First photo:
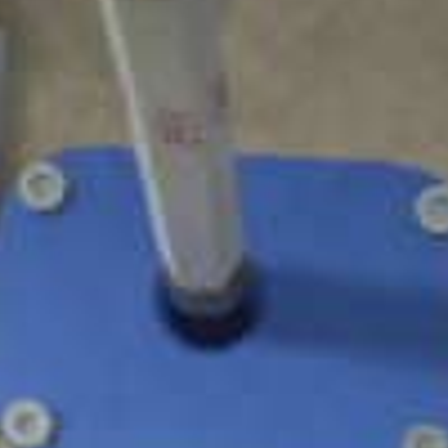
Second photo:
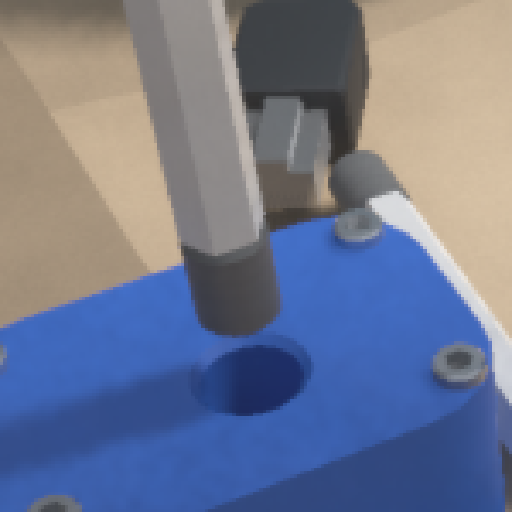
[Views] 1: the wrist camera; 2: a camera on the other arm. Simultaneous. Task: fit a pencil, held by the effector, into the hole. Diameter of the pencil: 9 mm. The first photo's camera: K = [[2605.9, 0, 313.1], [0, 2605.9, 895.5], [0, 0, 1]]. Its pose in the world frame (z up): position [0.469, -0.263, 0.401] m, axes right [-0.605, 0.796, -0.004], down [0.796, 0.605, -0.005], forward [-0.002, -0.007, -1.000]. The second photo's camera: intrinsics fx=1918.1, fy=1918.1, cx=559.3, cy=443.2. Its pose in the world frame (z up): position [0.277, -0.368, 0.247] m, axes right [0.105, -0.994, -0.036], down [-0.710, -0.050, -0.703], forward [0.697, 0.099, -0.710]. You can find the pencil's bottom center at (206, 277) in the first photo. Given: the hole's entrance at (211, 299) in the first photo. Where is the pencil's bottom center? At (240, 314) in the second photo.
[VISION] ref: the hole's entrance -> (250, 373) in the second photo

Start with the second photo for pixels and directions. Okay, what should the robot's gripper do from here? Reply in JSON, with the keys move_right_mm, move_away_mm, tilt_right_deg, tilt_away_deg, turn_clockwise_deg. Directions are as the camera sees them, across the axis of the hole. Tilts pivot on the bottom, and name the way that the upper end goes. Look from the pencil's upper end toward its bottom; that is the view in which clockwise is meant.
{"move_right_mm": -0.2, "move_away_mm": 0.3, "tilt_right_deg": 0, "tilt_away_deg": 0, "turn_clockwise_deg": 0}
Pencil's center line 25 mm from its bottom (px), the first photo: (196, 218)
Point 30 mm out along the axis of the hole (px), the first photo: (198, 229)
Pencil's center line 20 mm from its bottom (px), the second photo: (207, 158)
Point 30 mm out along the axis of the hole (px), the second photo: (203, 145)
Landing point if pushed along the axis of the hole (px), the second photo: (252, 374)
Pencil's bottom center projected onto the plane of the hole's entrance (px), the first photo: (210, 296)
